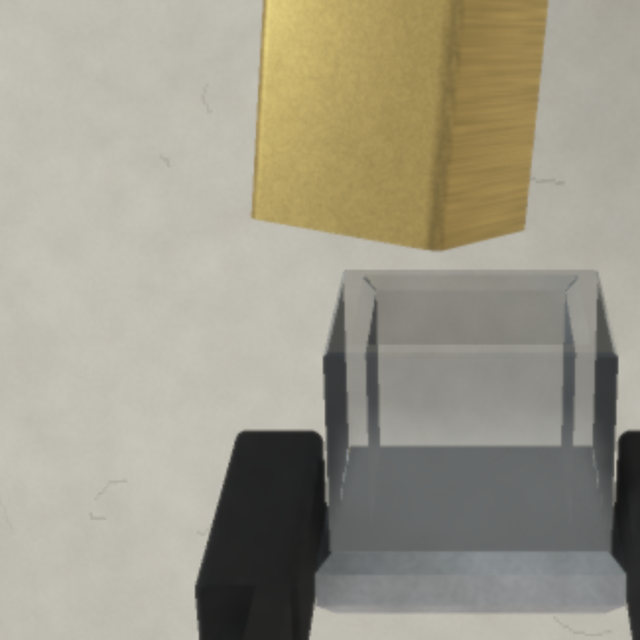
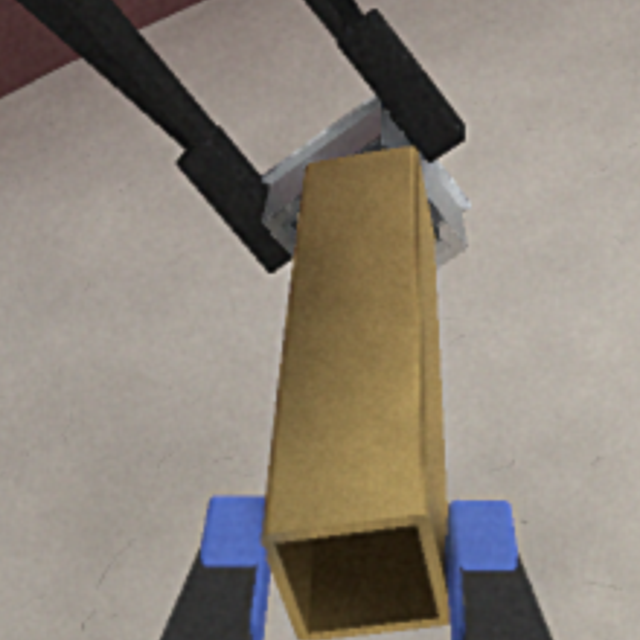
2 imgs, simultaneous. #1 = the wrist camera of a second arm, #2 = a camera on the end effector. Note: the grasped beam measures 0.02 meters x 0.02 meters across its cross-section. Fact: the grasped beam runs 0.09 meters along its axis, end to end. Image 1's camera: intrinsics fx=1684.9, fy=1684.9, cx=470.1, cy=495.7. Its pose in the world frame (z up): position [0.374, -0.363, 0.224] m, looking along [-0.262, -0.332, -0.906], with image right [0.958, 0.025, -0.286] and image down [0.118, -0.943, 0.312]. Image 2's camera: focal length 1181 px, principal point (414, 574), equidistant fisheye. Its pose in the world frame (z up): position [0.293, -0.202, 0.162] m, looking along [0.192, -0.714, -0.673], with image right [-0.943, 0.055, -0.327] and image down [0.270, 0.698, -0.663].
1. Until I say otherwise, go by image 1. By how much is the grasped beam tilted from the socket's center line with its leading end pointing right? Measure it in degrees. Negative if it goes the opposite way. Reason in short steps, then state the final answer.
Leading end at (391, 223)
10 mm back along its center line: (400, 116)
If it were straight, that would be at (389, 118)
The difference has a component of 10.4 px right
At about 10.76 px/mm, that's 10.4 / 10.76 = 1.0 mm
Its back end leans asin(1.0 / 10) = 6° that way, so its leading end points left
=> -6
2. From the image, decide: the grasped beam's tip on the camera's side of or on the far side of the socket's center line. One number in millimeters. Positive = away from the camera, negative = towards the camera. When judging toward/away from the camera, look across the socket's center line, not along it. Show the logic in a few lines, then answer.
Image 1: leading end at (391, 223), socket at (470, 307)
Image 2: leading end at (370, 202), socket at (365, 235)
Let g be the gap along the axis, d the offset away from image 1's camera, and s the offset to the right in image 1
s ≈ -7.7 mm
In image 1 it looks 8.0 mm out along the axis: 0.95 g + 0.31 d + 0.01 s = 8.0
In image 2 it looks 0.8 mm across the axis (right is positive): 0.64 d - 0.77 s = 0.8
Solving: g = 11.1 mm, d = -8.0 mm
=> -8.0
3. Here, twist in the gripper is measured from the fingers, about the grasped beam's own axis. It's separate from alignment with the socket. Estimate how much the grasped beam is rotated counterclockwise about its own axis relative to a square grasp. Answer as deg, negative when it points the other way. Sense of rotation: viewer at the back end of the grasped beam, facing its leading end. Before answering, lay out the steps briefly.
Across its leading end, its midline runs from (301, 207) to (486, 240)
Square in the fingers, that would run from (314, 206) to (473, 242)
So it's rolled about 12° counterclockwise
=> 12
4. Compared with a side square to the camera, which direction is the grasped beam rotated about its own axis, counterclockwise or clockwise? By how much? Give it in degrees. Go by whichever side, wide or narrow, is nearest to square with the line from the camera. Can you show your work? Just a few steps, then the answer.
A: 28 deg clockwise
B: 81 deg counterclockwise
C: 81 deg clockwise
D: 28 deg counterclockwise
Across its leading end, its midline runs from (301, 207) to (486, 240)
Square to the camera, that would run from (286, 214) to (496, 233)
So it's rolled about 28° clockwise
=> A
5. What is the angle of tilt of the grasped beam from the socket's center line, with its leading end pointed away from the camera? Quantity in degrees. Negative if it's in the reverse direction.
-6
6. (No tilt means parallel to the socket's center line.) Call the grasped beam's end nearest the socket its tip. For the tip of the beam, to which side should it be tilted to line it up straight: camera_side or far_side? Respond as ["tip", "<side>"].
["tip", "far_side"]
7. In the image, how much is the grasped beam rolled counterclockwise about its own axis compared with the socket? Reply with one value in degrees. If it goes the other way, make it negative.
-26
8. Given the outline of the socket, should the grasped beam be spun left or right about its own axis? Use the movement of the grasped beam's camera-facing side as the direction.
Right
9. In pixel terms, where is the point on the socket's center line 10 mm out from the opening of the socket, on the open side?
(470, 211)
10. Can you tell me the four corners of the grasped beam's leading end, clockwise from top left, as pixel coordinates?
(244, 217), (352, 199), (529, 229), (437, 252)
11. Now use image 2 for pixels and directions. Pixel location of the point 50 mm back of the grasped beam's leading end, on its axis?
(365, 375)
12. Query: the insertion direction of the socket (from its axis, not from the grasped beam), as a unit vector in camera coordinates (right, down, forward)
[-0.03, -0.64, 0.77]
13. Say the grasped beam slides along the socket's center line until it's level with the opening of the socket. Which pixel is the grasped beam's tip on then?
(370, 181)
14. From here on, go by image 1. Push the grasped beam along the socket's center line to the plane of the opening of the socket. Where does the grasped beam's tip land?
(393, 333)
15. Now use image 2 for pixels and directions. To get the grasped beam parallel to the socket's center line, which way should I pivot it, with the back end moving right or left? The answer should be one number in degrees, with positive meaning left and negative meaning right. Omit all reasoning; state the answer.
0
